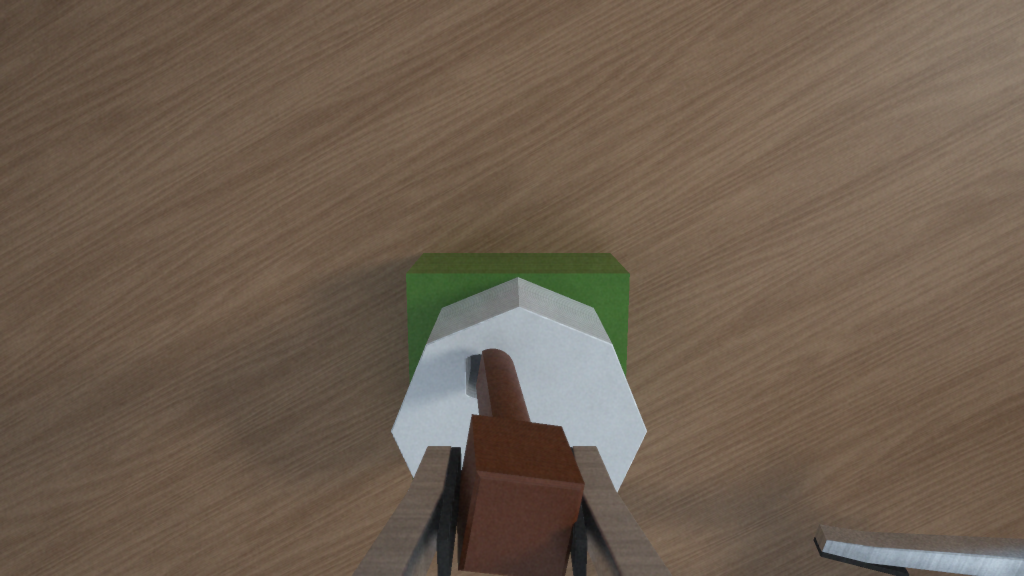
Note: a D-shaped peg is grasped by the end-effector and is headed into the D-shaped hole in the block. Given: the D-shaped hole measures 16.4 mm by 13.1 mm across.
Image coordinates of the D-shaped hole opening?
(479,376)
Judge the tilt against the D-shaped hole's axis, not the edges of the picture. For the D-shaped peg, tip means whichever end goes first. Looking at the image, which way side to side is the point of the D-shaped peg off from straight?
Left
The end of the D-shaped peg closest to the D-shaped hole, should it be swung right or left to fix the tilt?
It should be swung right.
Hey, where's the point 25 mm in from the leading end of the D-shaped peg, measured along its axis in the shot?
(496,396)
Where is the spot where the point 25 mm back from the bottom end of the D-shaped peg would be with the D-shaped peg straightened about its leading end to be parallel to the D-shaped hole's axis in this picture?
(489,396)
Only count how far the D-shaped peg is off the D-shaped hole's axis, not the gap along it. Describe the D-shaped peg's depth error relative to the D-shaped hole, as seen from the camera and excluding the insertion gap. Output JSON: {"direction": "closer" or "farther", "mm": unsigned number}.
{"direction": "closer", "mm": 6.2}
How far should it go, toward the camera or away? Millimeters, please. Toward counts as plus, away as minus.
-6.2 mm
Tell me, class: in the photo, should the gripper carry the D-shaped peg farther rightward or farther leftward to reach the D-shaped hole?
It should carry it farther leftward.
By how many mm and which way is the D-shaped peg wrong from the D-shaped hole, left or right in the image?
3.8 mm right
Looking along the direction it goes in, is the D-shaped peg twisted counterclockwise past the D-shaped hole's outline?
No.
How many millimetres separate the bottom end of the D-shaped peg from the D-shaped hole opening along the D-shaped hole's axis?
9.0 mm
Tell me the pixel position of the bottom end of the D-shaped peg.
(491,369)
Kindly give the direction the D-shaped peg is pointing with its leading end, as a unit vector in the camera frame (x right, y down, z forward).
[-0.09, -0.20, 0.98]
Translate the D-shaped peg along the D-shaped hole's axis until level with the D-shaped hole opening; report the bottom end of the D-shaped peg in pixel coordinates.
(492,361)
